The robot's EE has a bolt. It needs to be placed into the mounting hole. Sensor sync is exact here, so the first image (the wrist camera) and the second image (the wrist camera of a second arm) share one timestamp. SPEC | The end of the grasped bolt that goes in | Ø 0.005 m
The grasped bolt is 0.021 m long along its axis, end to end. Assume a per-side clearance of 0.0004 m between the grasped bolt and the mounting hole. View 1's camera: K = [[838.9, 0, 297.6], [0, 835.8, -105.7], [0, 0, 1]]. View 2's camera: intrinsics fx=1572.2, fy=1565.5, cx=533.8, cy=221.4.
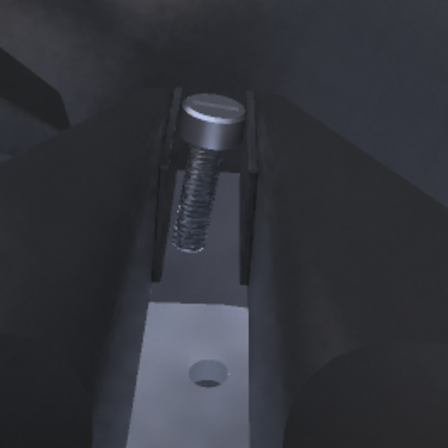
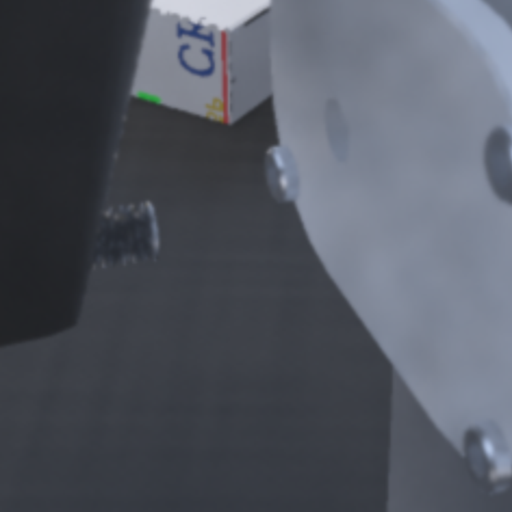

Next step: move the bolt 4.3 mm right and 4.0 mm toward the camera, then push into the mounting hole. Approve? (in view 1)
No. Tilt the bolt's rear end 6.7 degrees left, pivoting on its leading end. Then make that move, and guide it straight in.
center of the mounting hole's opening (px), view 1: (208, 373)
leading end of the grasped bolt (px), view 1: (188, 243)
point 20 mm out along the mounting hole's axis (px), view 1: (218, 243)
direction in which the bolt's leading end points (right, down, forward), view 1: [-0.20, 0.97, 0.12]
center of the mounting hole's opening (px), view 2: (336, 130)
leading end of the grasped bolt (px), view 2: (153, 231)
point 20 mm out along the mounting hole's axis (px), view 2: (106, 169)
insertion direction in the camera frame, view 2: [0.88, -0.19, 0.43]
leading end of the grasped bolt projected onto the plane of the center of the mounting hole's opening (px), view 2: (354, 193)
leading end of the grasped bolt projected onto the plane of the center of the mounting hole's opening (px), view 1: (180, 353)
